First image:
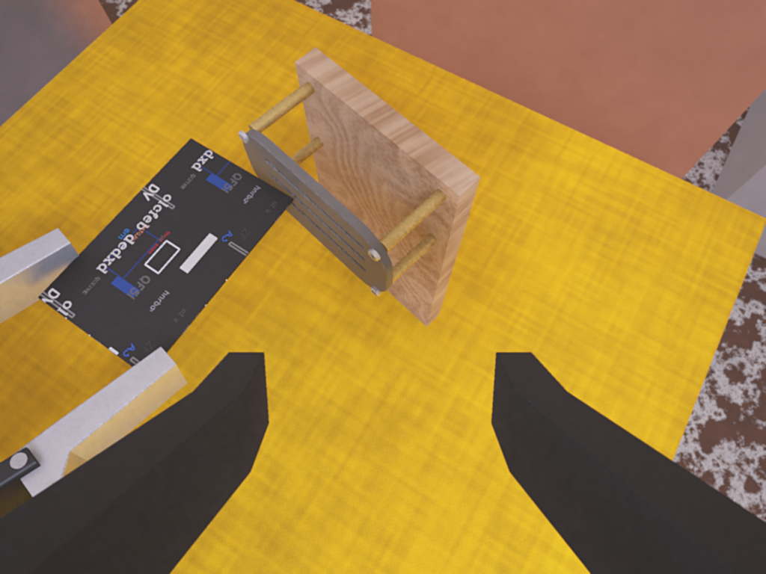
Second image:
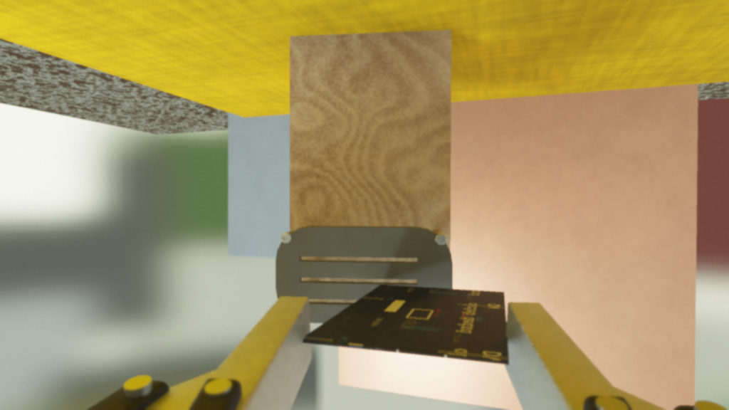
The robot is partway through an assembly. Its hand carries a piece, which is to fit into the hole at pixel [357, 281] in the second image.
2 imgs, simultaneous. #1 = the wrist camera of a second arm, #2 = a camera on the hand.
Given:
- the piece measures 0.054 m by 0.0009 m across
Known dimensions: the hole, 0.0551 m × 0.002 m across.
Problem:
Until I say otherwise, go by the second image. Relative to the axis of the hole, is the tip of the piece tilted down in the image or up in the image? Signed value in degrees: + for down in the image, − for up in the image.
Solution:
0.2
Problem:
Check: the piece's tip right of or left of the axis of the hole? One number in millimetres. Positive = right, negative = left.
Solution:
37.4
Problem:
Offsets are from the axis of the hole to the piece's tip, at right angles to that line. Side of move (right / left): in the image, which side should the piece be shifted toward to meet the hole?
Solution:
Left
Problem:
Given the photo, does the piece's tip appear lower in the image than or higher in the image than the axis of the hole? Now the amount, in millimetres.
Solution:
Lower, 1.6 mm
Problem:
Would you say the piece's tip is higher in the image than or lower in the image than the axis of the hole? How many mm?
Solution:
Lower, 1.6 mm
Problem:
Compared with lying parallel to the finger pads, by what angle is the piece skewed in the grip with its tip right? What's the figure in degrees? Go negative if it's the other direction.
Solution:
11.6
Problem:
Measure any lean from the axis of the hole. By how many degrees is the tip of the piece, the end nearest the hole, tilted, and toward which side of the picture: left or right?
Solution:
11.6° to the right
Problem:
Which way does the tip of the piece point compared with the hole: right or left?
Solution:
Right
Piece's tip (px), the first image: (241, 167)
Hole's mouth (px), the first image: (315, 215)
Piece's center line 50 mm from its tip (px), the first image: (158, 260)
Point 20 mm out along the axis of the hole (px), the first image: (277, 247)
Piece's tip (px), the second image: (440, 288)
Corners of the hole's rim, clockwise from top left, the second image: (300, 277), (416, 279), (416, 284), (300, 282)
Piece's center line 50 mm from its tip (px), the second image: (420, 316)
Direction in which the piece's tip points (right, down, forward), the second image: [0.30, -0.01, 0.95]
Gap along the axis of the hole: 6.9 mm
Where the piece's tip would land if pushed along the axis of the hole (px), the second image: (438, 286)
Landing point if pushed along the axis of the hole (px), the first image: (254, 158)
